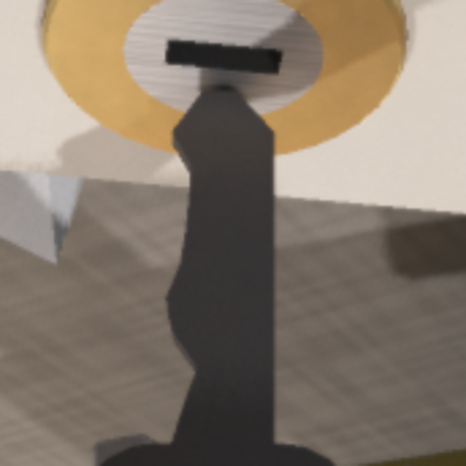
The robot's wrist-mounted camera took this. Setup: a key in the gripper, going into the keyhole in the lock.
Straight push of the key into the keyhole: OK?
No. Swing the key's tail end 2.5° to the left and 12.8° toward the viewer, pivoting on its leading end. Twist it 5.9° clockwise, as seen from its tail end. Move the key 4.0 mm toward the viewer. Then slide it straight in.
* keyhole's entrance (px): x=223, y=56
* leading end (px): x=219, y=98
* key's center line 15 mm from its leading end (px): x=218, y=303
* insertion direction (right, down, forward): [0.04, -0.92, 0.38]
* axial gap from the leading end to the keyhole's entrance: 0.5 mm
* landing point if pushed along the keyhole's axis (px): x=219, y=92
